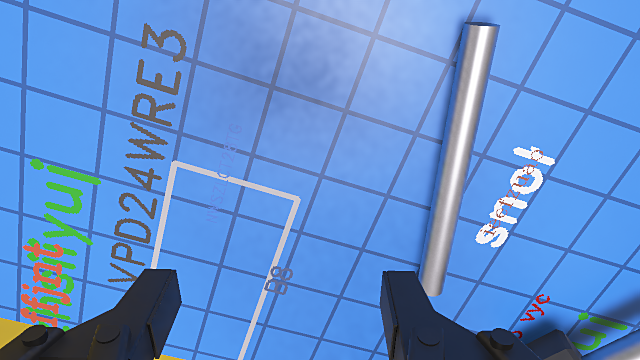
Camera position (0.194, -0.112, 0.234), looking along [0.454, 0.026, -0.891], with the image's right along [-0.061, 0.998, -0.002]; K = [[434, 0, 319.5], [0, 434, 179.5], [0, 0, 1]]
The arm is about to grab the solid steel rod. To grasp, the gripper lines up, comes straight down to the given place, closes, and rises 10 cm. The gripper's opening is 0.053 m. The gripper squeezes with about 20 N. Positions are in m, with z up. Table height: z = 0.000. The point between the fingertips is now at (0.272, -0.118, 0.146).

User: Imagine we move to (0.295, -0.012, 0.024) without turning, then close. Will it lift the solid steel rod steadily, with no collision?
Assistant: No.
